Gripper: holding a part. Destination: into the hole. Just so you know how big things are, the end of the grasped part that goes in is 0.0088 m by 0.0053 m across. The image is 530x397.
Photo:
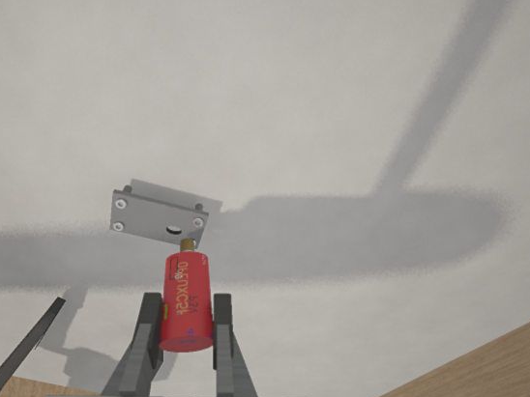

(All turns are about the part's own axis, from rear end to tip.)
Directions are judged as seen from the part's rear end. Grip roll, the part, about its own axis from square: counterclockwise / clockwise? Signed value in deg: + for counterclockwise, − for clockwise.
+2
